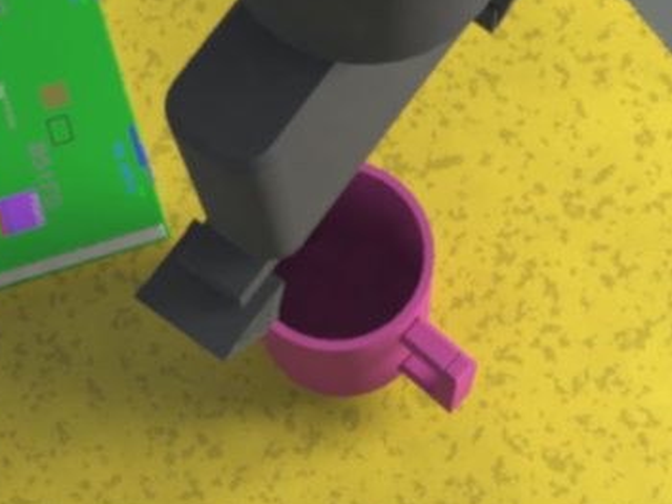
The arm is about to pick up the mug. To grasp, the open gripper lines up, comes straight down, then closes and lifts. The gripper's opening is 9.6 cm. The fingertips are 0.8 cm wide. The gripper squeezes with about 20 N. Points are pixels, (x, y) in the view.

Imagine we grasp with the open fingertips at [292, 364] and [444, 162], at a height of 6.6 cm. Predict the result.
It's held firmly, and lifts cleanly.
